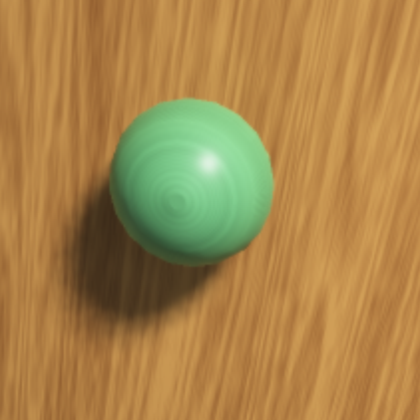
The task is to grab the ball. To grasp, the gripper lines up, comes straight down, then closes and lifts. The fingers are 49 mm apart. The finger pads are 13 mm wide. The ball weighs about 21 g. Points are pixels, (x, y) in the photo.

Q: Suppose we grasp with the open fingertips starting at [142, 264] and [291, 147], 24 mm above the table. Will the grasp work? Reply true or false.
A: true
